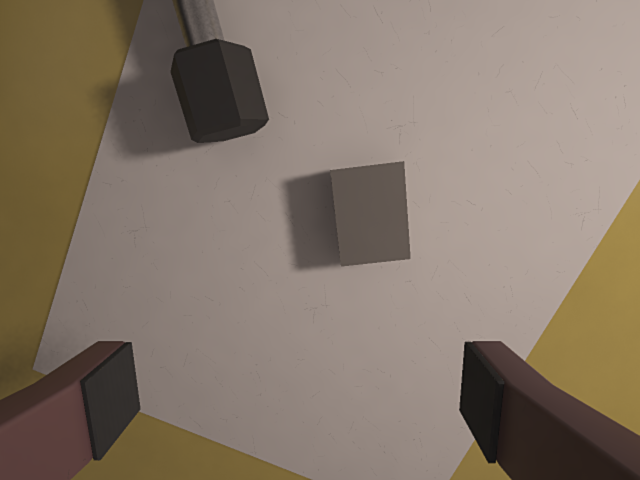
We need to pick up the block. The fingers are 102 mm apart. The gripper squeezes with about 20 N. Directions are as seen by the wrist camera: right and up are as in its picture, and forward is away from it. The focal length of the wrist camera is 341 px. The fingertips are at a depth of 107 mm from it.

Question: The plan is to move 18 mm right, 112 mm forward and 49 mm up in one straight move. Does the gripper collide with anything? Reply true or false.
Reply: false

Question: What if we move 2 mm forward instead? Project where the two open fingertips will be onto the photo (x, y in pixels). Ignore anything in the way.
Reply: [140, 372] and [458, 373]

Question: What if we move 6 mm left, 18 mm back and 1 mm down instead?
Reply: [77, 407] and [467, 409]

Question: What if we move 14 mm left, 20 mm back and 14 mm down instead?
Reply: [42, 460] and [438, 463]

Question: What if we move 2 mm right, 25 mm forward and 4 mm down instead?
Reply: [177, 361] and [439, 361]
